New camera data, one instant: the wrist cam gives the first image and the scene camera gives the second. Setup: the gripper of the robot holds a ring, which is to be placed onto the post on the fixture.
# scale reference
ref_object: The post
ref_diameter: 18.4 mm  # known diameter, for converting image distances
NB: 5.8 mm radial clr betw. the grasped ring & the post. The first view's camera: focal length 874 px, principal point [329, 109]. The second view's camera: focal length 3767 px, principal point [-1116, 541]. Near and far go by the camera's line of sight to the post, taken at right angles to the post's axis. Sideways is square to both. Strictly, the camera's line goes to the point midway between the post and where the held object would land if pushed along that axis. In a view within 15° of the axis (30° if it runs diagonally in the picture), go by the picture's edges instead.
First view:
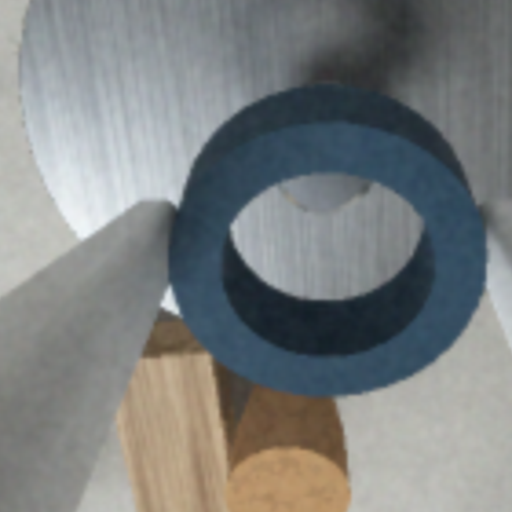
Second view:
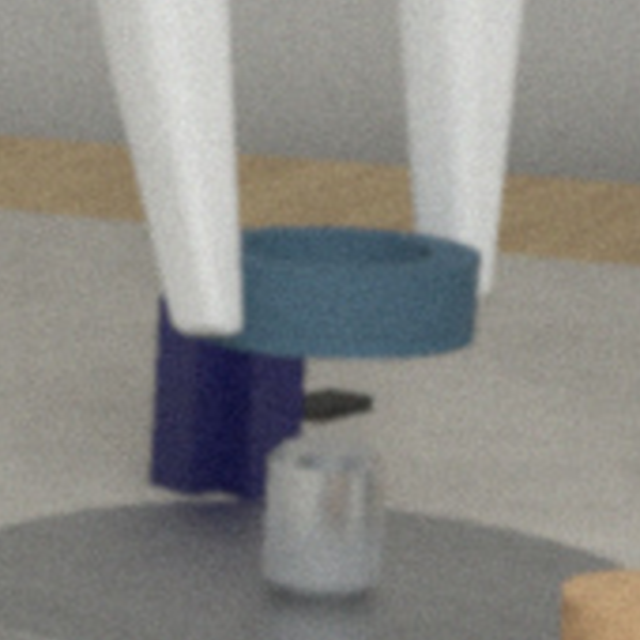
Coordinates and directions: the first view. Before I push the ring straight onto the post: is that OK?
Yes. It's lined up and straight, so slide it straight on.
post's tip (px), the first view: [324, 173]
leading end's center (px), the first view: [326, 218]
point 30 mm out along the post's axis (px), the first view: [324, 267]
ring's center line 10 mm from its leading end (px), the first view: [327, 253]
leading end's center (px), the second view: [330, 333]
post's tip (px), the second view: [328, 447]
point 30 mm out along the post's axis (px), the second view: [340, 271]
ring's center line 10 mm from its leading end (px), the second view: [334, 273]
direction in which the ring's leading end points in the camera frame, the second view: [0.02, 0.97, 0.25]
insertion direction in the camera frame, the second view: [0.03, 0.97, 0.26]
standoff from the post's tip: 19.2 mm
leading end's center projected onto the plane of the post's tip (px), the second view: [322, 444]
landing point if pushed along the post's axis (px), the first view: [326, 164]
